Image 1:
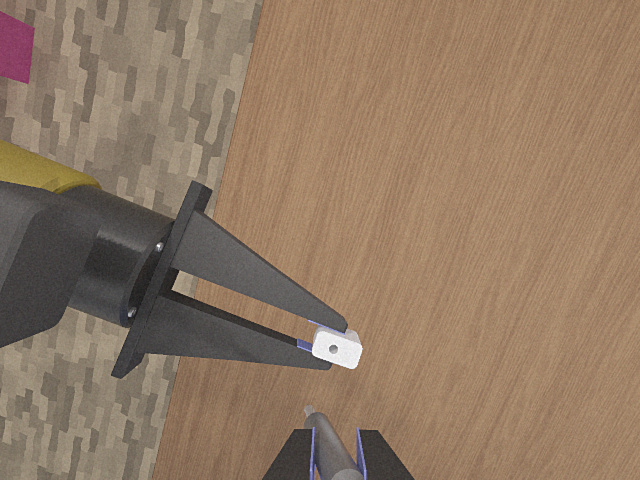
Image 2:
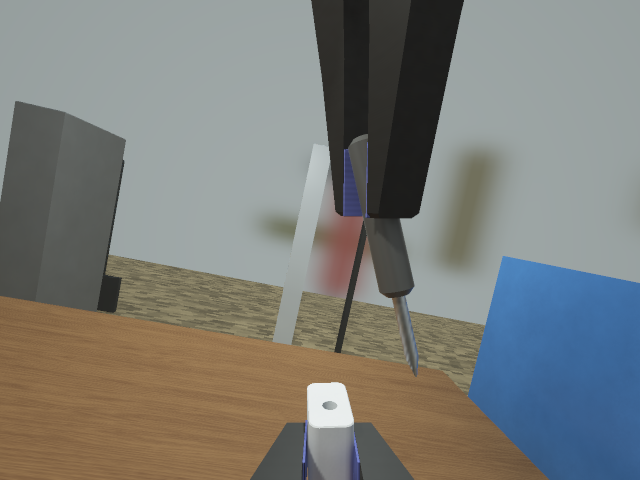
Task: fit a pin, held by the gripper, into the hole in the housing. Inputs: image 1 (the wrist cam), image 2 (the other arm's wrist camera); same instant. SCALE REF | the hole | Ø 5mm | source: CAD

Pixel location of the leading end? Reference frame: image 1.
[307, 405]
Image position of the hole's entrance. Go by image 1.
[333, 349]
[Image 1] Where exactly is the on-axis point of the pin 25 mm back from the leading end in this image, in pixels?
[315, 424]
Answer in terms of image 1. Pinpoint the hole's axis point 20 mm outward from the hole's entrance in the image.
[334, 362]
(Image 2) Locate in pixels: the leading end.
[416, 376]
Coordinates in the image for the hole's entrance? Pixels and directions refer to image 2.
[329, 405]
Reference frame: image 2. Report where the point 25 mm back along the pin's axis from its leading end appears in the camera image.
[398, 298]
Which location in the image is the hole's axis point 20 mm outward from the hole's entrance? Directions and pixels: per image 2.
[330, 346]
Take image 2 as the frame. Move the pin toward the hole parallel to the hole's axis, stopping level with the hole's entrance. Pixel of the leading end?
[414, 411]
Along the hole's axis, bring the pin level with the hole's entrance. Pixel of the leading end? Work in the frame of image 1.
[308, 394]
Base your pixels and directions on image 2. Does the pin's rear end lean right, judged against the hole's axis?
No
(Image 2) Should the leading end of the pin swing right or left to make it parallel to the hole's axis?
Left
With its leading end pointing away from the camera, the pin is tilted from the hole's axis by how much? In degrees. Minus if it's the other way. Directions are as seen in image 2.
-5
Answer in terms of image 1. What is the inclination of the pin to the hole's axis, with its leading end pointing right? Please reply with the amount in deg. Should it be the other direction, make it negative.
-11
